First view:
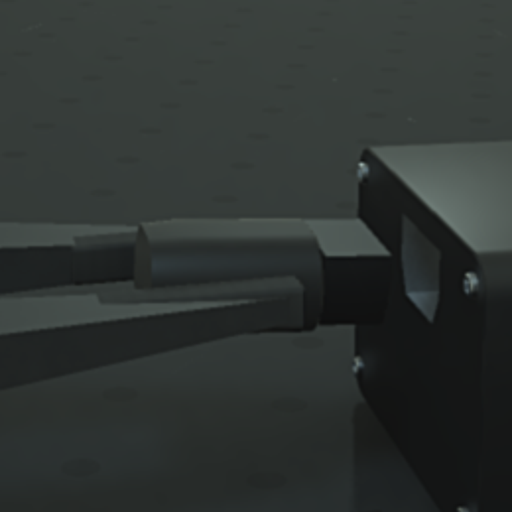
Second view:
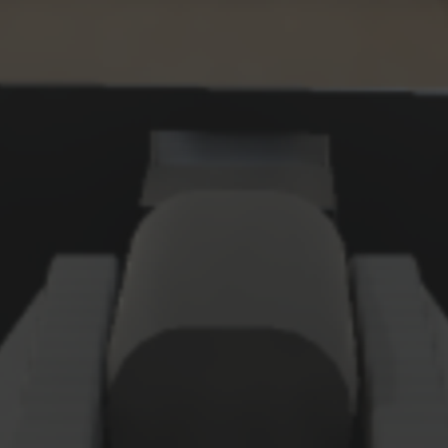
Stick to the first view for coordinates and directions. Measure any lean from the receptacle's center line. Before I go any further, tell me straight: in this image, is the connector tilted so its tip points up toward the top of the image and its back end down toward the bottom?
No

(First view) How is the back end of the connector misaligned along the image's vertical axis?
Tilted up
